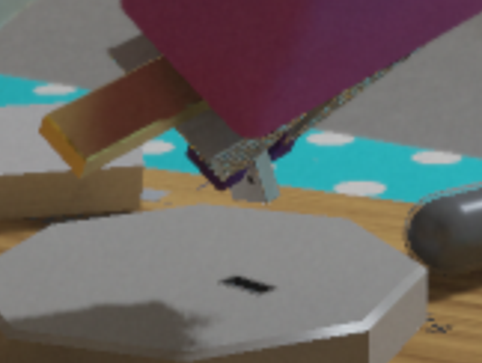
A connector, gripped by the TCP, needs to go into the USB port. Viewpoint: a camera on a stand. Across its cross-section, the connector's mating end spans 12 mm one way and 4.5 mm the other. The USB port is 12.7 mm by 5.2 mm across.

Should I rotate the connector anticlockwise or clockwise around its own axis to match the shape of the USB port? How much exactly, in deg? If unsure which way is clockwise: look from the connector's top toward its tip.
2.1° anticlockwise
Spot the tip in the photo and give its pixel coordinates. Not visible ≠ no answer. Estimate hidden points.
[256, 198]
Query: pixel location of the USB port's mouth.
[247, 285]
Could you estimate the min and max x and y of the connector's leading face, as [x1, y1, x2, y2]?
[232, 192, 281, 204]
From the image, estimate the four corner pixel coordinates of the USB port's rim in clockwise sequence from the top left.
[220, 281], [236, 276], [275, 288], [258, 294]
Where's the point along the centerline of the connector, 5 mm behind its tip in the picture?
[250, 177]
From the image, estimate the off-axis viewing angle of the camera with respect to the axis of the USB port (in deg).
70.7
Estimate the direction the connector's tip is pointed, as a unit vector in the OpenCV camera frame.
[0.26, 0.92, 0.30]
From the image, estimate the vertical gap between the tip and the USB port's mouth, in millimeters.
22.6
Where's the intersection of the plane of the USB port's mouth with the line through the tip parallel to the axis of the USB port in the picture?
[258, 293]
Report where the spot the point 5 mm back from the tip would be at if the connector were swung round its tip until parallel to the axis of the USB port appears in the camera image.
[256, 176]
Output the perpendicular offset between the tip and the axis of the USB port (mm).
6.5
